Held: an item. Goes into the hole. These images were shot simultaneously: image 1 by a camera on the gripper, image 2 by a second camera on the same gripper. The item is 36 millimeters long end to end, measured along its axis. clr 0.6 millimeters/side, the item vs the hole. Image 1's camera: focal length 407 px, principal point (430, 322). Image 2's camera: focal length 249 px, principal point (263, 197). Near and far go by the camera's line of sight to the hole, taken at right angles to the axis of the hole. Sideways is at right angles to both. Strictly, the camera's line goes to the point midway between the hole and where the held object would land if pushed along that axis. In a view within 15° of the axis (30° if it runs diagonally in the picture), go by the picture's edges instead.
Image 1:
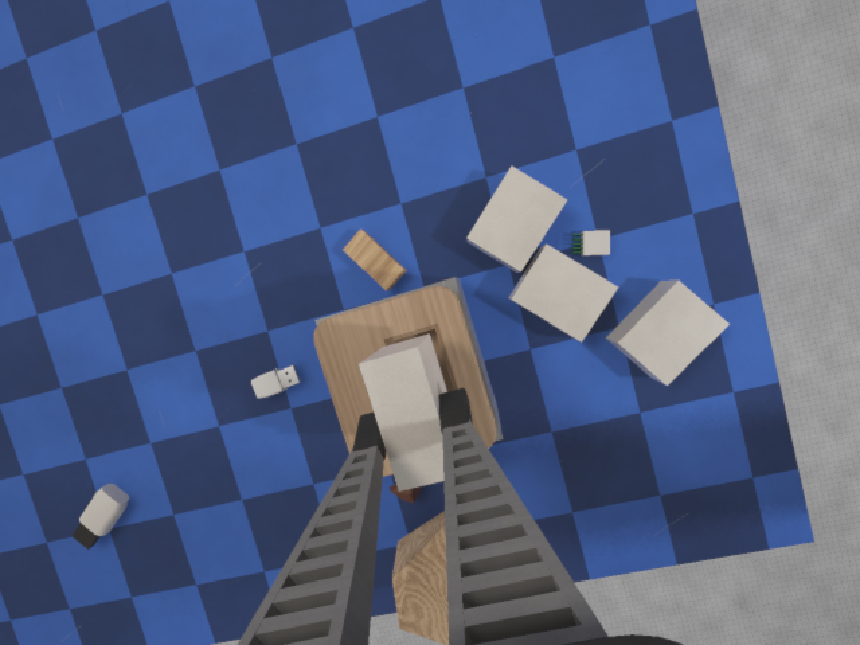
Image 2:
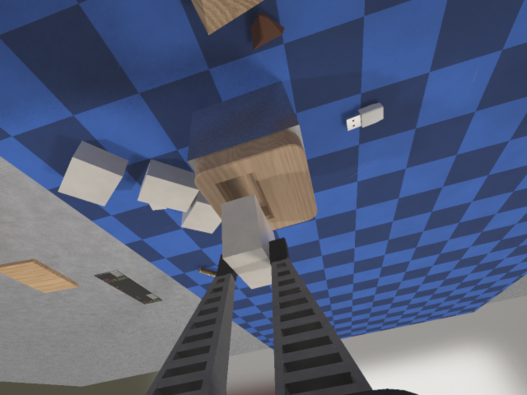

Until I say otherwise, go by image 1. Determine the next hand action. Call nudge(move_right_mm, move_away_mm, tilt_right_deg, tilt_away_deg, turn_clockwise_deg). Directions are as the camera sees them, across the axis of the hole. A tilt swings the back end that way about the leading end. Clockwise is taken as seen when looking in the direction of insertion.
nudge(0.4, 0.3, 0, 0, 0)
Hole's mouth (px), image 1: (426, 384)
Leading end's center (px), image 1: (422, 392)
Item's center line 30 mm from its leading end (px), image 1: (410, 415)
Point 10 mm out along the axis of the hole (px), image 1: (424, 390)
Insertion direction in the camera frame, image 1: [0.11, -0.09, 0.99]
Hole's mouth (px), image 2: (247, 202)
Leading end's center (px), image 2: (250, 220)
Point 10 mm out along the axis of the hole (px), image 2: (248, 213)
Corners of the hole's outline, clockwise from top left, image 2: (219, 185), (251, 175), (271, 216), (244, 224)
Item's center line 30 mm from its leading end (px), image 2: (255, 261)
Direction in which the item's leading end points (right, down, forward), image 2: [-0.13, -0.74, 0.66]
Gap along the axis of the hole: 14.8 mm
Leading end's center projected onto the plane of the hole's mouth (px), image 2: (248, 202)
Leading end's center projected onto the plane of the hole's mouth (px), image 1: (426, 383)
